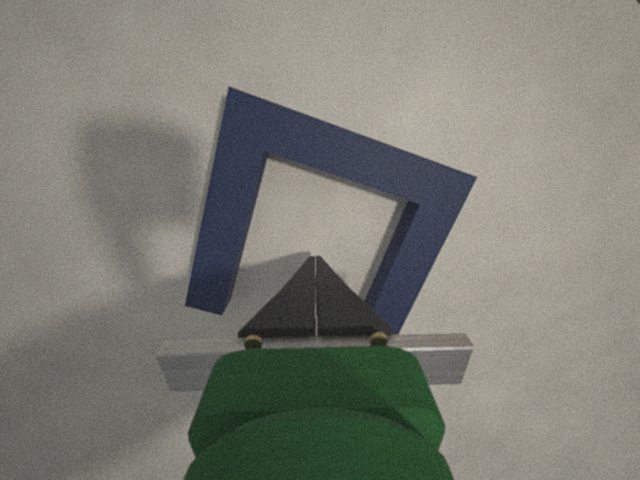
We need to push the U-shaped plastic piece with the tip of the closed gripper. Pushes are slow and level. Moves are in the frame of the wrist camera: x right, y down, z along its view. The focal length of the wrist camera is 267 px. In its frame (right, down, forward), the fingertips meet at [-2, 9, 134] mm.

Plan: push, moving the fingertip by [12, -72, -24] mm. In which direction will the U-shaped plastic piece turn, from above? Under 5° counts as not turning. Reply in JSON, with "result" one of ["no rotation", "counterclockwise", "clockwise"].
{"result": "no rotation"}

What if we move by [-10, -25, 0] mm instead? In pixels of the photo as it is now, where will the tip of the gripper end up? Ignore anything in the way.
[295, 209]

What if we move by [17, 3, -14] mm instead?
[353, 267]

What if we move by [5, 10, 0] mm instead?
[324, 279]

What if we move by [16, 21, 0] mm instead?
[347, 301]

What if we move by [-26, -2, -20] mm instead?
[253, 258]
